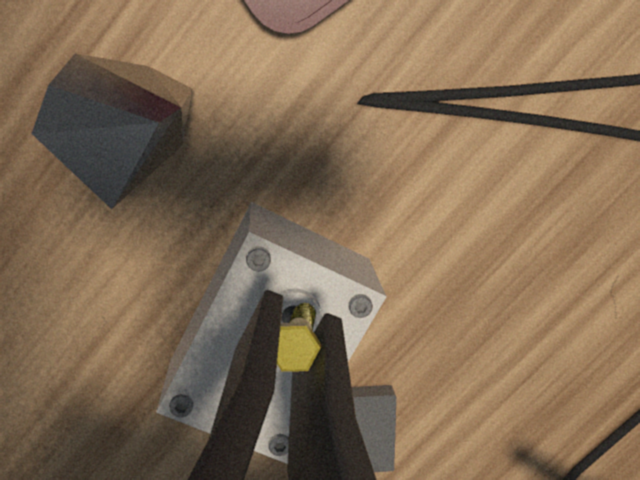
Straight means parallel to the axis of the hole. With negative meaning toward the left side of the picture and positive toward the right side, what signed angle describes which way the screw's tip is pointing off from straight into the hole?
+5.3°
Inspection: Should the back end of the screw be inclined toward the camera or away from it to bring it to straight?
The back end should be inclined 14.3° away from the camera.
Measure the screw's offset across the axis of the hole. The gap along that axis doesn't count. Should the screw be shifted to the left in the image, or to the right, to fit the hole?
It should be shifted to the left.
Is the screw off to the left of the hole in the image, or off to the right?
It's off to the right.
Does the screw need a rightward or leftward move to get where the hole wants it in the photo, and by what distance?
Leftward, 3 mm
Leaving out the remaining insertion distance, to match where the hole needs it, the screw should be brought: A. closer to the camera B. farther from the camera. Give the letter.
B
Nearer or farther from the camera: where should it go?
farther
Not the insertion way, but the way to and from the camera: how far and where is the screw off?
5 mm too close to the camera
